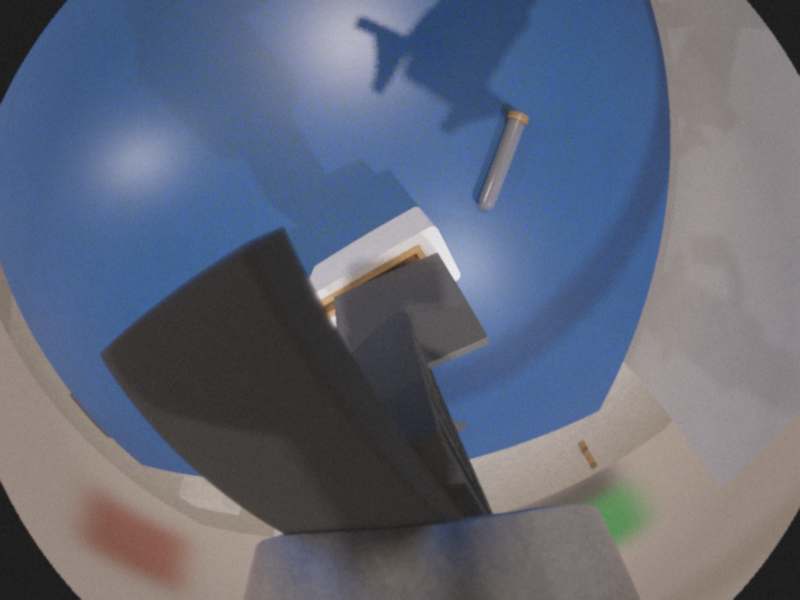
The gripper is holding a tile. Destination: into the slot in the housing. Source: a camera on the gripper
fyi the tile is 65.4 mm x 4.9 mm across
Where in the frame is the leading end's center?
[386, 277]
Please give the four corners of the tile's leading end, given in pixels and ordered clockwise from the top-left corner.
[334, 296], [437, 251], [439, 258], [337, 301]
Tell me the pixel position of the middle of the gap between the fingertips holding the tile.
[406, 334]
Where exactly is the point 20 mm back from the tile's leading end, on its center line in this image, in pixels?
[393, 299]
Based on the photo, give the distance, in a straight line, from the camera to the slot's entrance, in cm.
16.4 cm
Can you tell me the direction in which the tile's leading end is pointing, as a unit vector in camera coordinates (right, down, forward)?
[-0.23, -0.63, 0.74]
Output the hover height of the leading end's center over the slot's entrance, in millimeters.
1.6
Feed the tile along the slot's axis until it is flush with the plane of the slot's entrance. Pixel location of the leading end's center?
[386, 275]
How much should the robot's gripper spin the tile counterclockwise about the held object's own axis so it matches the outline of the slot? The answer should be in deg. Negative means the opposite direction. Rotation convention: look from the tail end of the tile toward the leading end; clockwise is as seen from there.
+7
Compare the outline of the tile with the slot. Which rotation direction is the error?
Clockwise
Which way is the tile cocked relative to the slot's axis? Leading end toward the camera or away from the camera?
toward
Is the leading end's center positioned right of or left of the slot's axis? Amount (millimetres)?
10.3 mm right
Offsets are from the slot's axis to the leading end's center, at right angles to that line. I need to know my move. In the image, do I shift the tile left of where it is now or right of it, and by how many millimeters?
Left of it, 10.3 mm
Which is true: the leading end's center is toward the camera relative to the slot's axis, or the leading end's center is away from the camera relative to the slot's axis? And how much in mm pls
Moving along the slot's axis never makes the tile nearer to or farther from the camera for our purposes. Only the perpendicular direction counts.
4.8 mm toward
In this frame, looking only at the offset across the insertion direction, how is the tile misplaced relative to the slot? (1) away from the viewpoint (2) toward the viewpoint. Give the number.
2
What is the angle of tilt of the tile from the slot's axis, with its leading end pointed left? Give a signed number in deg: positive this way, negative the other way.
+6
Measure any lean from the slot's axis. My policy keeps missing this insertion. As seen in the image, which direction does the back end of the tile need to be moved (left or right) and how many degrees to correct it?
Left, 6 degrees
